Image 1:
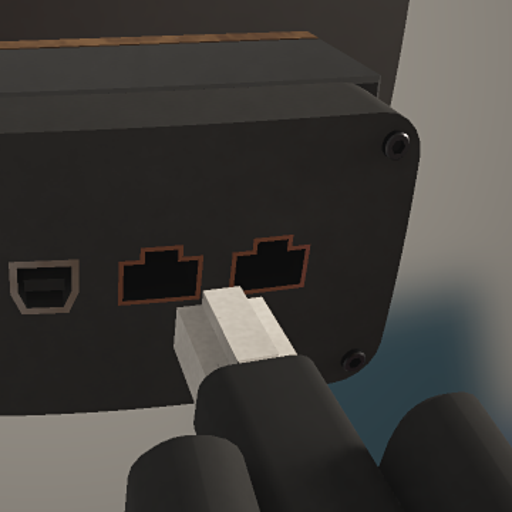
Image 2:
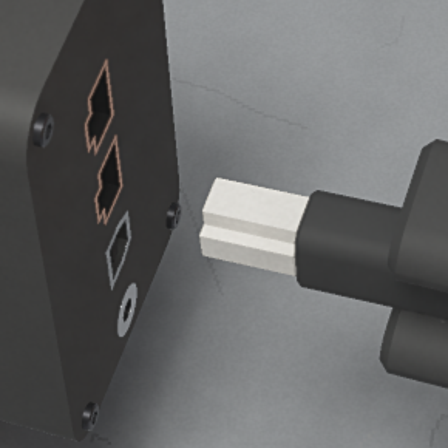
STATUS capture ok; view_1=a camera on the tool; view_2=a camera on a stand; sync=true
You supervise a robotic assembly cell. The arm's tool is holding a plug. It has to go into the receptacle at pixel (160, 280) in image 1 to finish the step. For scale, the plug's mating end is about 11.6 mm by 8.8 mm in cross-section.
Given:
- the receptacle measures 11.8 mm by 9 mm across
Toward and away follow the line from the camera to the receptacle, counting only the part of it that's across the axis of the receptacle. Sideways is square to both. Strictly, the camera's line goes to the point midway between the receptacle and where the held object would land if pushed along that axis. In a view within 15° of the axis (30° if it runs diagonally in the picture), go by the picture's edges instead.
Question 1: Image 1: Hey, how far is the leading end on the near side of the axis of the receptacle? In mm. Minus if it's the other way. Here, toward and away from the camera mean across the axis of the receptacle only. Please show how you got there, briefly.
Image 1: leading end at [217, 321], receptacle at [160, 280]
Image 2: leading end at [211, 217], receptacle at [110, 180]
Let g be the gap along the axis, d the offset away from image 1's camera, and s the offset to the right in image 1
s ≈ 5.6 mm
In image 1 it looks 7.8 mm out along the axis: 0.58 g + 0.82 d - 0.04 s = 7.8
In image 2 it looks 16.3 mm out along the axis: 0.96 g + 0.07 d - 0.26 s = 16.3
Solving: g = 18.7 mm, d = -3.5 mm
So: 3.5

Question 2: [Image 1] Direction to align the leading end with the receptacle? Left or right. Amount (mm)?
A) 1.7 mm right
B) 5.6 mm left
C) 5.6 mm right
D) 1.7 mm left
B

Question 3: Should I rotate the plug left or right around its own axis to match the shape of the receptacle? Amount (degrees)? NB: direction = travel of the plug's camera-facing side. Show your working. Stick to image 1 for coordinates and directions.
Across its leading end, its midline runs from [174, 326] to [258, 315]
Matched to the receptacle, that would run from [174, 326] to [258, 315]
So it's rolled about 0°
So: 0°

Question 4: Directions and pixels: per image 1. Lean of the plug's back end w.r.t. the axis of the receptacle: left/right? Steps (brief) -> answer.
Leading end at [217, 321]
30 mm back along its center line: [297, 487]
If it were straight, that would be at [287, 490]
The difference has a component of 11.2 px right
At about 10.19 px/mm, that's 11.2 / 10.19 = 1.1 mm
Its back end leans asin(1.1 / 30) = 2° that way, so its leading end points left
So: Right
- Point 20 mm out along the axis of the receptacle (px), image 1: [186, 360]
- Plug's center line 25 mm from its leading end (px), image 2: [369, 251]
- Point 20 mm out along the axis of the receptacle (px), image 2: [231, 209]
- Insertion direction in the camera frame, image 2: [-0.94, -0.23, 0.25]
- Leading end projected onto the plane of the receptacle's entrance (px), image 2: [96, 189]
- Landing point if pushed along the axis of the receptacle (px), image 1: [187, 251]

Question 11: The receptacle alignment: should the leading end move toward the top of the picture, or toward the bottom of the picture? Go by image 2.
Up

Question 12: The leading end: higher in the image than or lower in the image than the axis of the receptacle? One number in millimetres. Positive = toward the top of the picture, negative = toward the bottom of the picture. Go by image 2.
-1.9
